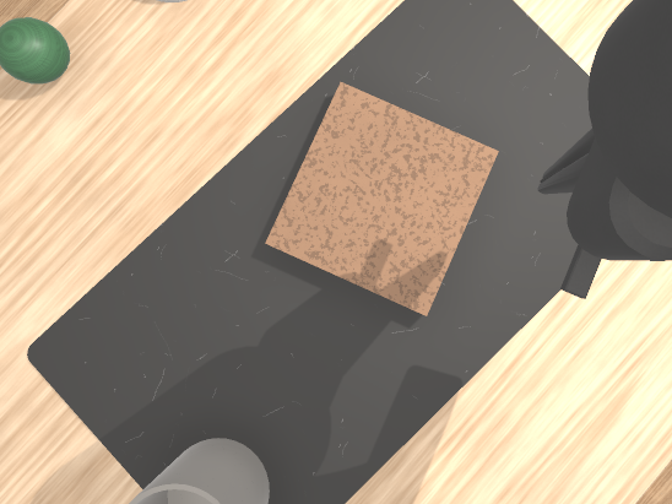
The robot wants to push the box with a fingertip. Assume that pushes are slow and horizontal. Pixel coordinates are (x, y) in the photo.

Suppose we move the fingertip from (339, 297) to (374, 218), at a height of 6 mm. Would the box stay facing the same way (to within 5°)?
Yes

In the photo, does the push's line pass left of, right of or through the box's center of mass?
Through it

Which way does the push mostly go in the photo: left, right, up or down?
up
